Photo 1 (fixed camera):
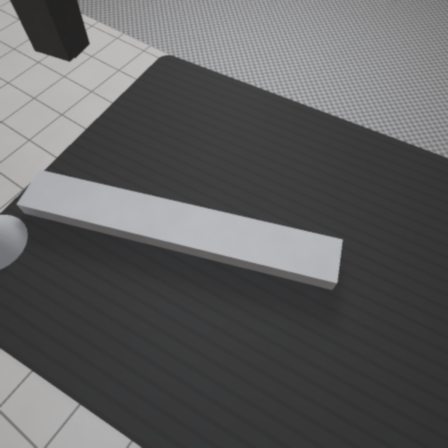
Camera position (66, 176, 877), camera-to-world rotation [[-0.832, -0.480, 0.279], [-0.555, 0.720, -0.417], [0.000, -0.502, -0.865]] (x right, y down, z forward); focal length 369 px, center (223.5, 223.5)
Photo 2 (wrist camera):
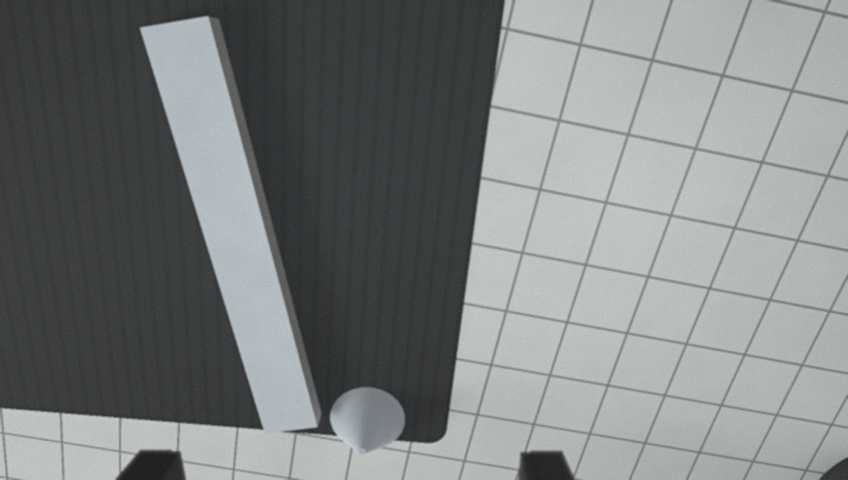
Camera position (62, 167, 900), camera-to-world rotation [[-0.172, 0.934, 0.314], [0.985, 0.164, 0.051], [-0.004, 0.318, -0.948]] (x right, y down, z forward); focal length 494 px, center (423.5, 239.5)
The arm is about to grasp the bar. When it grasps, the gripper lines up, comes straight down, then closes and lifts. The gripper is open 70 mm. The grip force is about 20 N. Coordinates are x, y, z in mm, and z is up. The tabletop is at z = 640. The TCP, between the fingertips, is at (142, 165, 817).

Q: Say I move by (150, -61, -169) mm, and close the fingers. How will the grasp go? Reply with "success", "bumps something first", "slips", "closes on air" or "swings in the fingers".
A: closes on air

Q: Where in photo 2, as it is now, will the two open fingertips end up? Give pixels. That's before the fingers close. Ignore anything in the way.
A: (207, 440) and (319, 441)

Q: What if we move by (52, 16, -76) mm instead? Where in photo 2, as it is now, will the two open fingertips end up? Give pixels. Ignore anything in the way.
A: (313, 432) and (492, 432)
